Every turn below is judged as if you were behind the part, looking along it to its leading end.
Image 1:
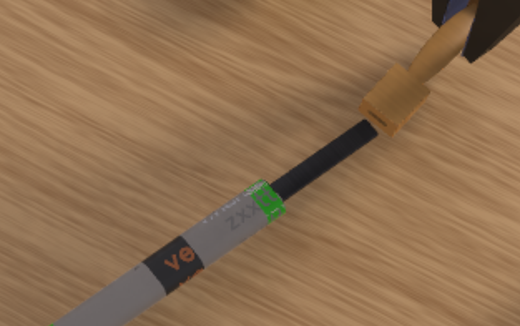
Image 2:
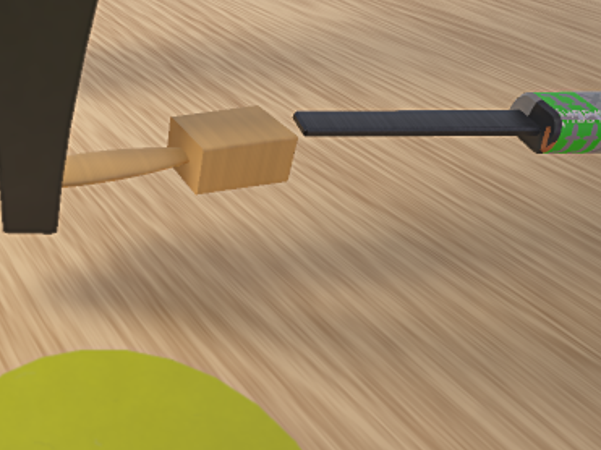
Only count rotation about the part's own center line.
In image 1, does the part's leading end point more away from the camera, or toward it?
toward

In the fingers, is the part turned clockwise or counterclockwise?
counterclockwise
